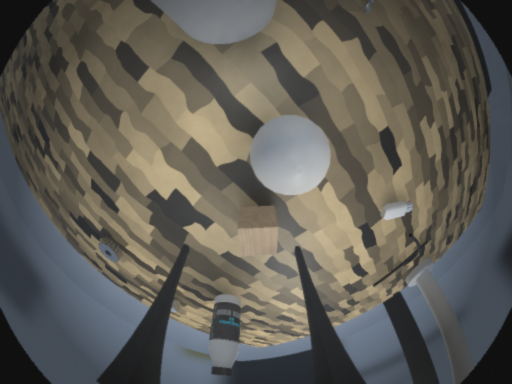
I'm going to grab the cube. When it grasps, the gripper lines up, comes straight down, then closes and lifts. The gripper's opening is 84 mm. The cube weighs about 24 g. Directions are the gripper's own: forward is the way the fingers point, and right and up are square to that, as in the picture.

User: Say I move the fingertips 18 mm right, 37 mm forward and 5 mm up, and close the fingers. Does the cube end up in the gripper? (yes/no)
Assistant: yes

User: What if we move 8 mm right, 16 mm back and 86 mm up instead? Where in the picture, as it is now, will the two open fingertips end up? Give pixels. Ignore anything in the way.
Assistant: (163, 141) and (337, 141)

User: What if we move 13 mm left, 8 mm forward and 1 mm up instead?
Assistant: (177, 238) and (277, 241)
